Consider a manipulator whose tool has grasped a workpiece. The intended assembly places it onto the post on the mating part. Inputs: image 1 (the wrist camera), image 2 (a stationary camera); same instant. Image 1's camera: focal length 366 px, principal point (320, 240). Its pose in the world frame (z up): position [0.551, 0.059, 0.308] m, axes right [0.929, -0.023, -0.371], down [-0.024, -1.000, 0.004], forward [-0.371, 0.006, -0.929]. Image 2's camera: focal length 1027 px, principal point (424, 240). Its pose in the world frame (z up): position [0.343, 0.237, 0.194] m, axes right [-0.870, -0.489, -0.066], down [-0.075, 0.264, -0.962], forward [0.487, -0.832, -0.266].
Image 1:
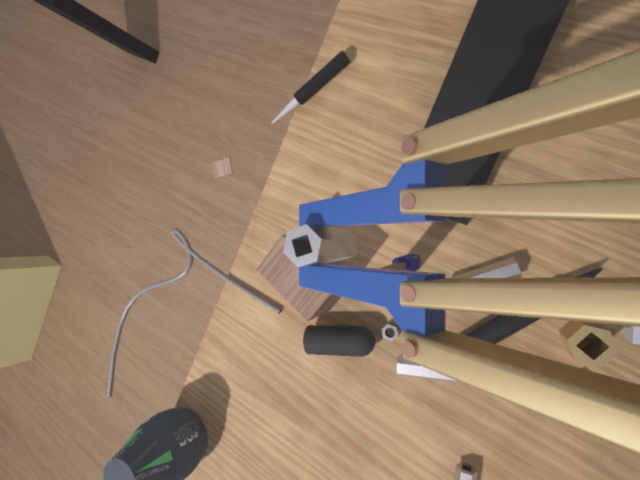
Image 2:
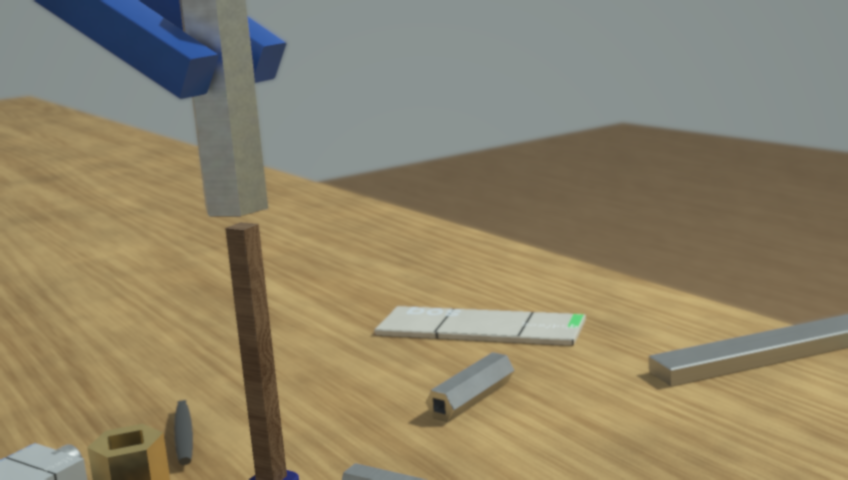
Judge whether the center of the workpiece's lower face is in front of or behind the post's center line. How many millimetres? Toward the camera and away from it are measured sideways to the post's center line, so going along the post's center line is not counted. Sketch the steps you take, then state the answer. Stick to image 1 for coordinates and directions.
Image 1: leading end at (344, 244), post at (377, 277)
Image 2: leading end at (236, 209), post at (242, 226)
Let g be the gap along the axis, d the offset away from image 1's camera, and s the offset downward in image 1
s ≈ -18.9 mm
In image 1 it looks 7.6 mm out along the axis: 0.25 g + 0.95 d + 0.21 s = 7.6
In image 2 it looks 3.9 mm out along the axis: 0.97 g - 0.12 d + 0.21 s = 3.9
Solving: g = 9.3 mm, d = 9.7 mm
Answer: Behind, 9.7 mm

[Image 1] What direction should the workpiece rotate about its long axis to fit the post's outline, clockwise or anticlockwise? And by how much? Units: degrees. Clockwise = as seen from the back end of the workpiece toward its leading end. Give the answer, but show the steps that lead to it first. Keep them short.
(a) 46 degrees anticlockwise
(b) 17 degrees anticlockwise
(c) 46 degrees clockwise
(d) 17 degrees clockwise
Across its leading end, its midline runs from (340, 230) to (348, 258)
Matched to the post, that would run from (344, 230) to (344, 258)
So it's rolled about 17° anticlockwise
Answer: d
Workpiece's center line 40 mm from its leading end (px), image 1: (311, 245)
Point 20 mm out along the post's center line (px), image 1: (366, 282)
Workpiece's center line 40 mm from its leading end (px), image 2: (216, 35)
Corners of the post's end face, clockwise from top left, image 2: (224, 228), (240, 222), (259, 223), (243, 230)
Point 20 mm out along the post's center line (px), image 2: (232, 148)
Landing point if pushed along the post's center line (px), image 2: (241, 247)
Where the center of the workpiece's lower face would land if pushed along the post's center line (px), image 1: (350, 244)

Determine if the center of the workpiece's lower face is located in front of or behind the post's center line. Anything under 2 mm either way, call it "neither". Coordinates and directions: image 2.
In front

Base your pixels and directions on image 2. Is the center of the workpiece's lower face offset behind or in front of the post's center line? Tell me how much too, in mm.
In front, 21.3 mm
